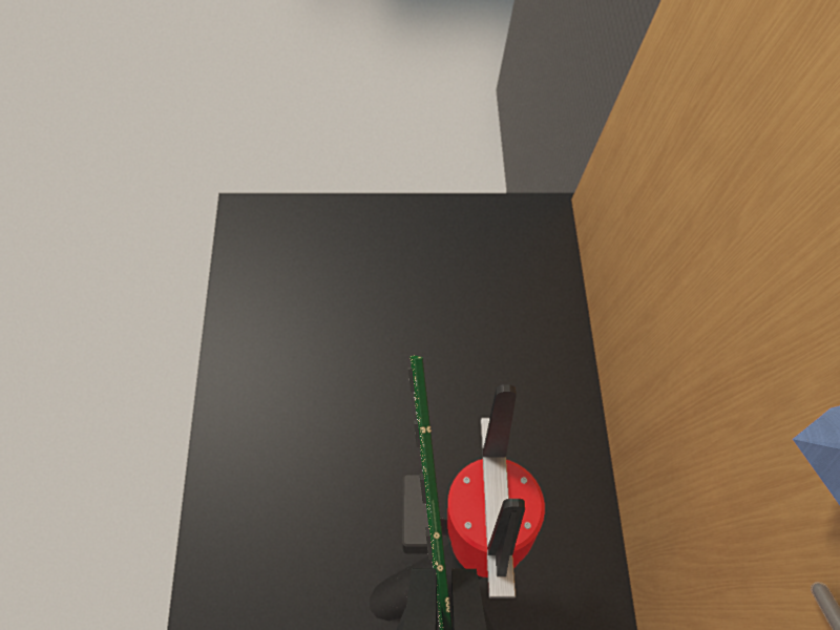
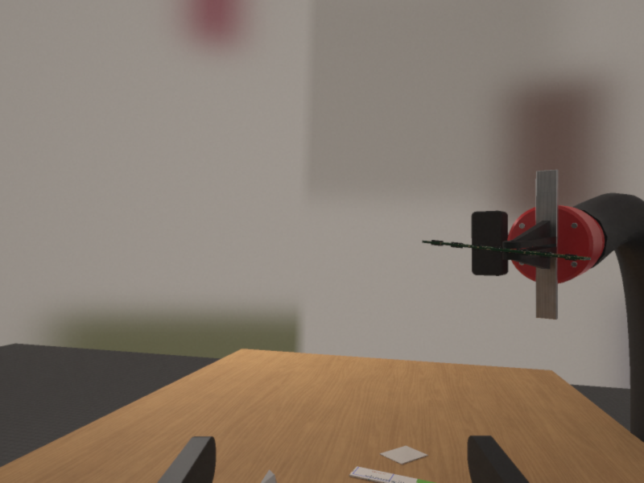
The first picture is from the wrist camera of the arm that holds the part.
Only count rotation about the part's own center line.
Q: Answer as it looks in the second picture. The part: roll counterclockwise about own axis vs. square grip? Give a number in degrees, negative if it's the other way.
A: -5

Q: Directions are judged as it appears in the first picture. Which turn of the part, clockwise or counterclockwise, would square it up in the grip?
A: clockwise

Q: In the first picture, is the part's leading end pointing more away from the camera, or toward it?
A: away
